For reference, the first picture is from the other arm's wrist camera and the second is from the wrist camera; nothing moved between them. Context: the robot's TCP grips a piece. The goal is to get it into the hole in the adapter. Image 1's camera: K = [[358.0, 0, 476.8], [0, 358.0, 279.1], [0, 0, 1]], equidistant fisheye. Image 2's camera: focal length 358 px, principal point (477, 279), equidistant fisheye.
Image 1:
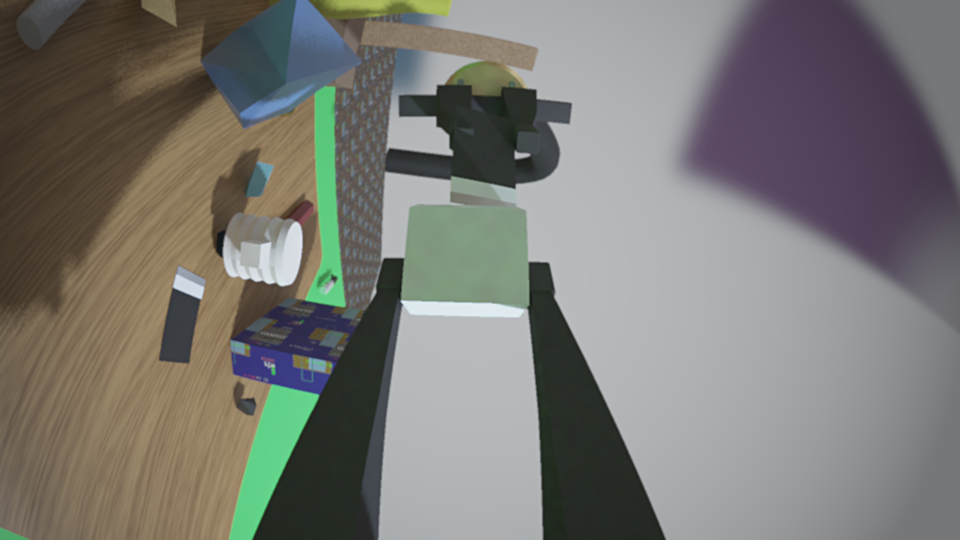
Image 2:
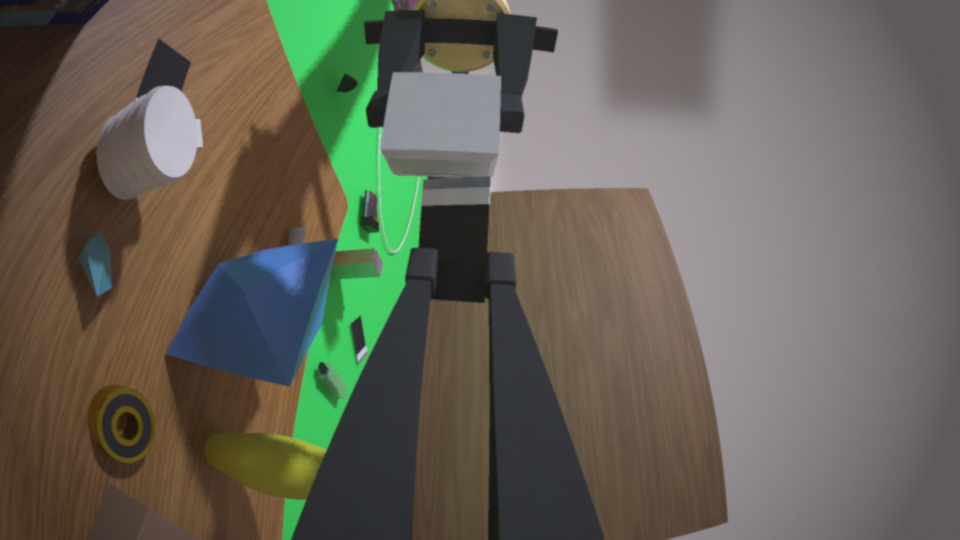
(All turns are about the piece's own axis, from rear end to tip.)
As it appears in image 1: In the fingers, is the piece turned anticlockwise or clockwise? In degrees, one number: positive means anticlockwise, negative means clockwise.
-19
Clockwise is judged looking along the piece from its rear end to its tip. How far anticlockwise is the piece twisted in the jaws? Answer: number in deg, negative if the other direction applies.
+19
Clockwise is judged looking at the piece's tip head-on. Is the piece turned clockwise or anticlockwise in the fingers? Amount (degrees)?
clockwise, 19 degrees
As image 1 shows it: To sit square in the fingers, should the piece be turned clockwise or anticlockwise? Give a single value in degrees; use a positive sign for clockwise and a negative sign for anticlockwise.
-19
